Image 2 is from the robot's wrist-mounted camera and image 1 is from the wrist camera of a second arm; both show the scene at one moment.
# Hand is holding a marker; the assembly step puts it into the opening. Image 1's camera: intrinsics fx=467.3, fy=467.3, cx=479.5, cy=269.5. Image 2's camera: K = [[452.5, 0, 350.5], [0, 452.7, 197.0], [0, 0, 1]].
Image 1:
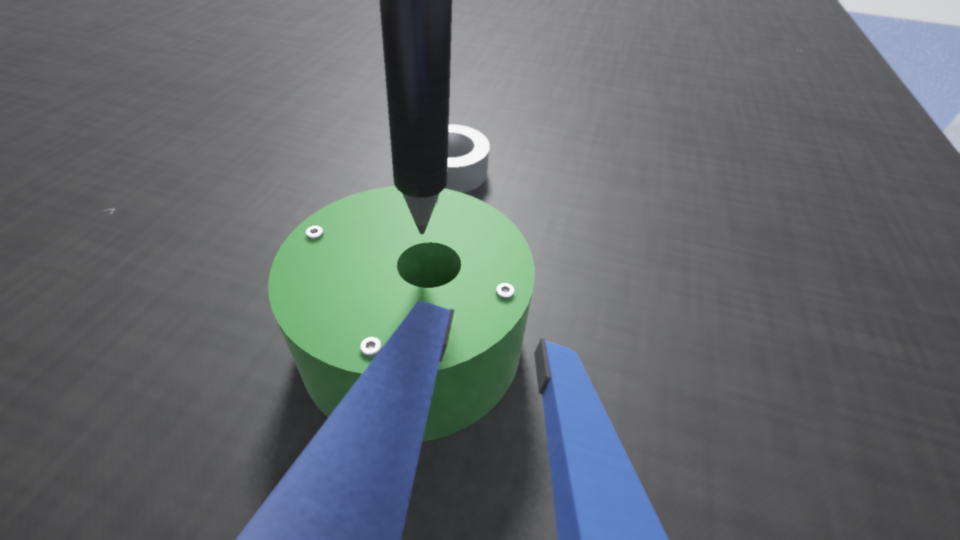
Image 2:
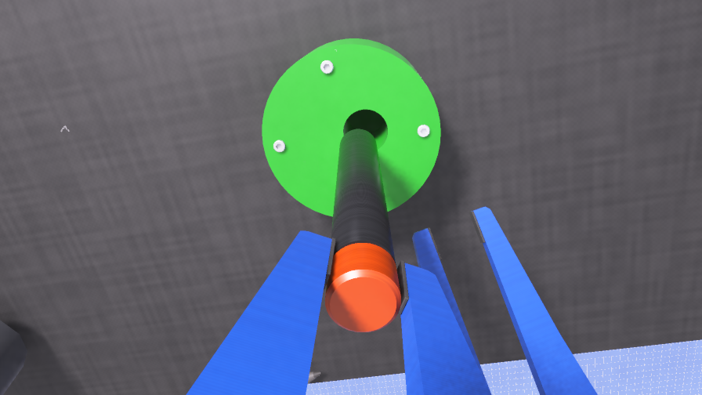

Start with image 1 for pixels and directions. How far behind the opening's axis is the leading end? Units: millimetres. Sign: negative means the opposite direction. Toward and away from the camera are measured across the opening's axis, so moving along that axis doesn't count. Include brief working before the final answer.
Image 1: leading end at (422, 232), opening at (429, 264)
Image 2: leading end at (357, 133), opening at (365, 131)
Let g be the gap along the axis, d the offset away from image 1's camera, and s the offset to the right in image 1
s ≈ -1.7 mm
In image 1 it looks 9.5 mm out along the axis: 0.7 g + 0.71 d + 0.01 s = 9.5
In image 2 it looks 1.0 mm out along the axis: 0.25 g - 0.78 d - 0.58 s = 1.0
Solving: g = 10.3 mm, d = 3.3 mm
Answer: 3.3
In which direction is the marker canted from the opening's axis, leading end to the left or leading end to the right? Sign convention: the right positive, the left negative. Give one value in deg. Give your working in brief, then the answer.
Leading end at (422, 232)
50 mm back along its center line: (417, 71)
If it were straight, that would be at (412, 68)
The difference has a component of 5.4 px to the right
At about 4.46 px/mm, that's 5.4 / 4.46 = 1.2 mm
Its rear end leans asin(1.2 / 50) = 1° that way, so its leading end points to the left
Answer: -1
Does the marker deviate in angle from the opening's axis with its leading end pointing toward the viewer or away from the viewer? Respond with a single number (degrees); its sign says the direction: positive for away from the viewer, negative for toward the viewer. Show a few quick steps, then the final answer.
If it were straight, the marker would be seen about 48° from end-on
It's seen about 46° from end-on
Its rear end leans 48 - 46 = 2° toward the viewer, so its leading end points away from the viewer
Answer: 2
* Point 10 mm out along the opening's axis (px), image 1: (428, 240)
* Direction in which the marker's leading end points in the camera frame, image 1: [-0.07, 0.67, 0.74]
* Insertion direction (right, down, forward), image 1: [-0.05, 0.69, 0.72]
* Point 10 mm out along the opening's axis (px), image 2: (365, 137)
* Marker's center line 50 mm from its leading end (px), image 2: (359, 174)
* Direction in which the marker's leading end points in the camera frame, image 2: [0.01, -0.40, 0.92]
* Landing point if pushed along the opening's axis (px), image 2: (358, 127)
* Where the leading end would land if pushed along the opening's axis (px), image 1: (423, 257)
